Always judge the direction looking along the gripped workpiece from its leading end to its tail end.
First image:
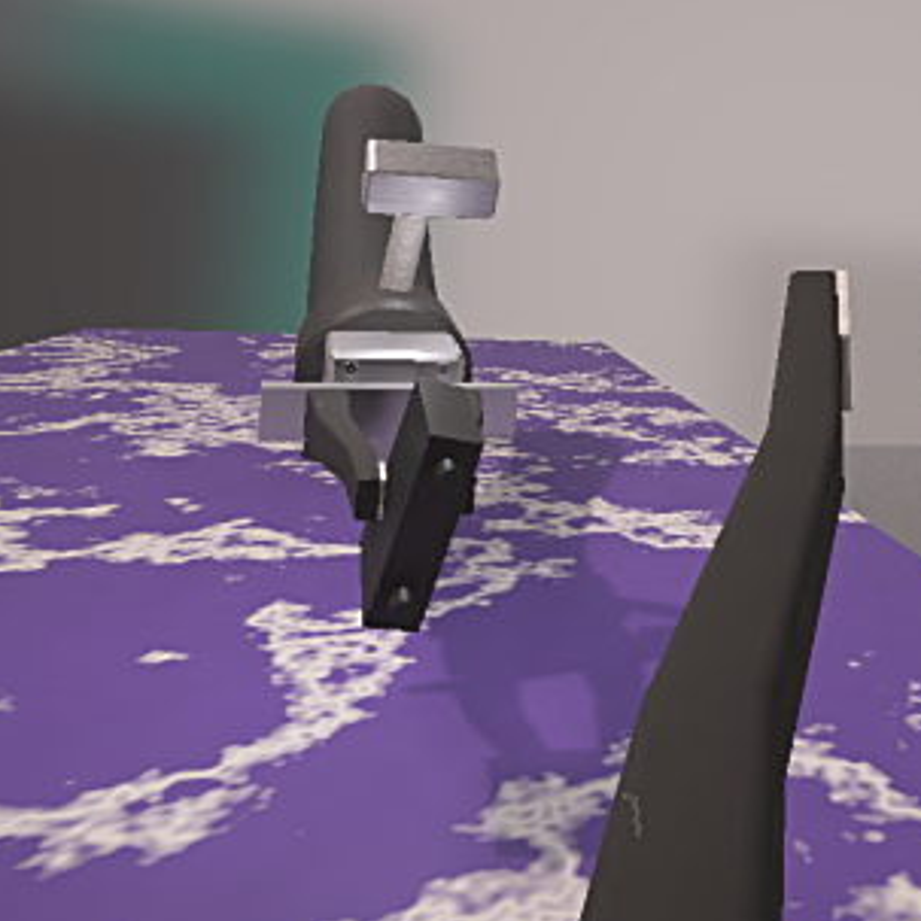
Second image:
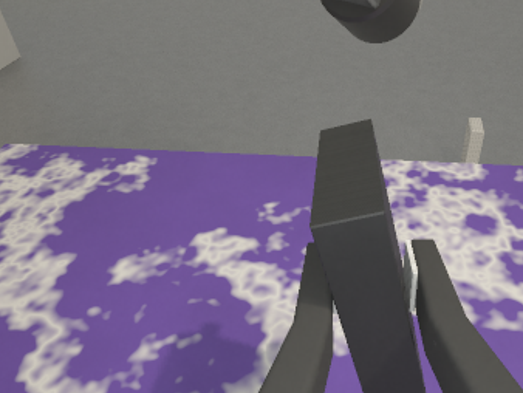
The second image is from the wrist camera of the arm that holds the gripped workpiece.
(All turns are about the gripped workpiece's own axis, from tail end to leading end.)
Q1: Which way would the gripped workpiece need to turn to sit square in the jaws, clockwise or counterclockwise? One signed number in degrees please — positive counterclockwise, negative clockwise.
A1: 12
